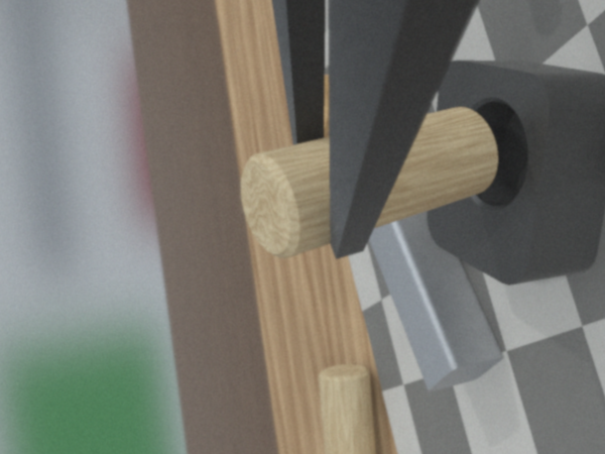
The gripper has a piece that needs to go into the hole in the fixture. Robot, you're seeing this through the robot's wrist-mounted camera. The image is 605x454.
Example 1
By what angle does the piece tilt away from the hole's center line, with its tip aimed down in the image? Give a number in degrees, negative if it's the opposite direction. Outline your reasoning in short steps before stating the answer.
Tip at (468, 150)
50 mm back along its center line: (310, 195)
If it were straight, that would be at (292, 160)
The difference has a component of 35.4 px down in the image
At about 4.42 px/mm, that's 35.4 / 4.42 = 8.0 mm
Its back end leans asin(8.0 / 50) = 9° that way, so its tip points up in the image
Final answer: -9

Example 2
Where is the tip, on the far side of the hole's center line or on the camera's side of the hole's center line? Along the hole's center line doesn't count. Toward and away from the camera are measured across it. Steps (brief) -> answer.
Tip at (468, 150), hole at (490, 154)
Gap along the axis ≈ 8.5 mm
Pushed straight in, it lands at (493, 148)
Its miss has a component of 3.7 px towards the camera
Scale that way ≈ 2.33 px/mm
Offset = 3.7 / 2.33 = 1.6 mm
Final answer: camera's side

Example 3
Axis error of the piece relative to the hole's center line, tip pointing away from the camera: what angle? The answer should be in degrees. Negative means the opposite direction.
7

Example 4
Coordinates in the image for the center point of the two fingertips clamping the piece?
(326, 200)

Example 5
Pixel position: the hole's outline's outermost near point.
(525, 152)

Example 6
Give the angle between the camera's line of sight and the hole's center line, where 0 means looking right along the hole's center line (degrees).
52°

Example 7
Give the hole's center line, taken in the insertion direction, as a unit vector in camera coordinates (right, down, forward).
[0.87, -0.11, 0.48]

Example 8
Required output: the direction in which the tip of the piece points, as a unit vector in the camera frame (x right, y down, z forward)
[0.78, -0.27, 0.56]
